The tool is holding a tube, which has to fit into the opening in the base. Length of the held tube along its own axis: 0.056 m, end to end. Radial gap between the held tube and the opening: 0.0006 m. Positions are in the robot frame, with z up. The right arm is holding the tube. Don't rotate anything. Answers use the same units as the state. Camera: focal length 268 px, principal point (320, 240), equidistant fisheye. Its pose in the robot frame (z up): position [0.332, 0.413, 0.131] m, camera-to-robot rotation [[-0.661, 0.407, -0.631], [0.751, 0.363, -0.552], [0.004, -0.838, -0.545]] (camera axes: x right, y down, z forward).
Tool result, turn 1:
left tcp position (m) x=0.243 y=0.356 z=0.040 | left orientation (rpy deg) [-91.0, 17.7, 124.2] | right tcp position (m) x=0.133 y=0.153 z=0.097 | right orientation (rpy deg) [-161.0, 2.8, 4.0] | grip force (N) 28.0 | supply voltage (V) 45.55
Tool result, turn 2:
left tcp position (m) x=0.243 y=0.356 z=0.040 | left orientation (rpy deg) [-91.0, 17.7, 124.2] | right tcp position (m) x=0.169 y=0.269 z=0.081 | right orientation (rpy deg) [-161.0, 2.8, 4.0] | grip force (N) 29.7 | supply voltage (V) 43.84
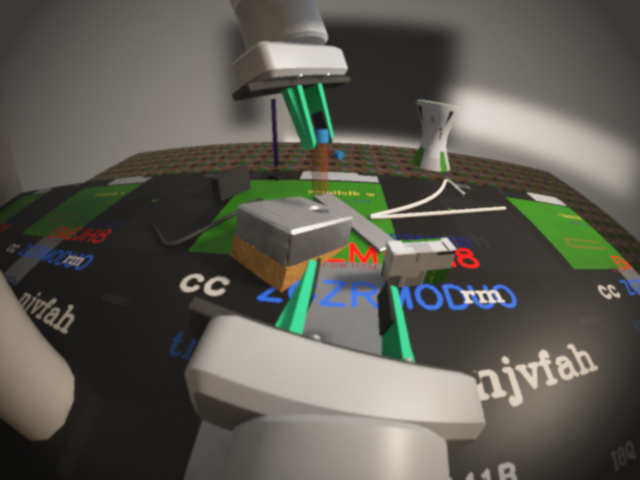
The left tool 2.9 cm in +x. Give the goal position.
x=0.272 y=0.356 z=0.040
